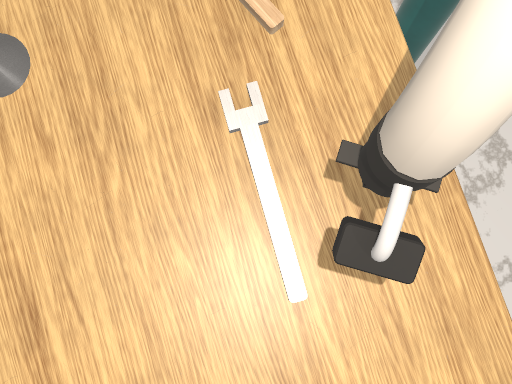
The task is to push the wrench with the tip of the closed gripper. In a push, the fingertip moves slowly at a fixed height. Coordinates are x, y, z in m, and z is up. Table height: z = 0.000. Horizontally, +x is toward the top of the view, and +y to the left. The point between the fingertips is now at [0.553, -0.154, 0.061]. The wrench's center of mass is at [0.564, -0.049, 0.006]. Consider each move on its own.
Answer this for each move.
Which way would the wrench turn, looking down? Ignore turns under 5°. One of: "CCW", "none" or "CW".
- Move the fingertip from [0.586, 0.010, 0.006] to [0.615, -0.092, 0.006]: CW
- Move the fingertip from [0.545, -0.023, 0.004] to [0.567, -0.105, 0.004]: CCW
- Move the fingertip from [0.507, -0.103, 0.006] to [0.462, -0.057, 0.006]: CW
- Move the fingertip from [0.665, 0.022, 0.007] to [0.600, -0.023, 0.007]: none
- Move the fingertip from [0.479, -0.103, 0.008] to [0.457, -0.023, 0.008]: CW
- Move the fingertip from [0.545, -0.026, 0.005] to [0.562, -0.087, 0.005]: CCW
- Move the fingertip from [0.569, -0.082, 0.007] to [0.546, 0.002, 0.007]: CW
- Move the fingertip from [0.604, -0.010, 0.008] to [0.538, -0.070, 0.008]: none
